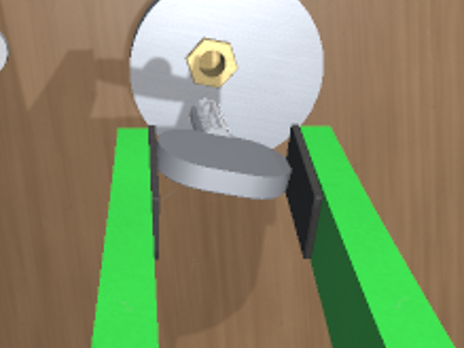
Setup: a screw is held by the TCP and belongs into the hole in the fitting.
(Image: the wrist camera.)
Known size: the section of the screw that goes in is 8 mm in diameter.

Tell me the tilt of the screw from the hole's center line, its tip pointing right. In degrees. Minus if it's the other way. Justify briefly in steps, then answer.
Tip at [205, 114]
30 mm back along its center line: [223, 167]
If it were straight, that would be at [222, 153]
The difference has a component of 1.5 px right
At about 5.22 px/mm, that's 1.5 / 5.22 = 0.3 mm
Its back end leans asin(0.3 / 30) = 1° that way, so its tip points left
Answer: -1
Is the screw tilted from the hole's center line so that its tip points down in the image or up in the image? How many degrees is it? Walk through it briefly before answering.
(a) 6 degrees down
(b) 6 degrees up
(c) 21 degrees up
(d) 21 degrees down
Tip at [205, 114]
30 mm back along its center line: [223, 167]
If it were straight, that would be at [222, 153]
The difference has a component of 14.4 px down in the image
At about 4.97 px/mm, that's 14.4 / 4.97 = 2.9 mm
Its back end leans asin(2.9 / 30) = 6° that way, so its tip points up in the image
Answer: b
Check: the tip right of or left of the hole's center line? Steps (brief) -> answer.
Tip at [205, 114], hole at [212, 63]
Gap along the axis ≈ 64.2 mm
Pushed straight in, it lands at [185, 64]
Its miss has a component of 27.2 px left
Scale that way ≈ 3.13 px/mm
Offset = 27.2 / 3.13 = 8.7 mm
Answer: left
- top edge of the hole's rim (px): [212, 50]
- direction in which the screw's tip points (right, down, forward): [0.01, -0.33, 0.94]
